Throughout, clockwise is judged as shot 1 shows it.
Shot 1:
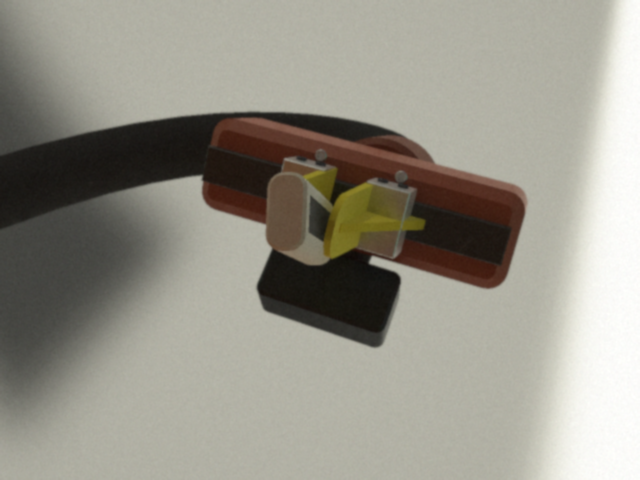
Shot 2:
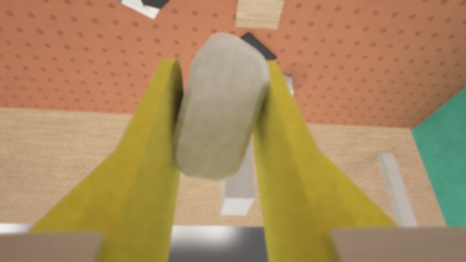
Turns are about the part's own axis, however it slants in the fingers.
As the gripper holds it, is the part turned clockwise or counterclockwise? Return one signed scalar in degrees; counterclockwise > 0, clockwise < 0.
15
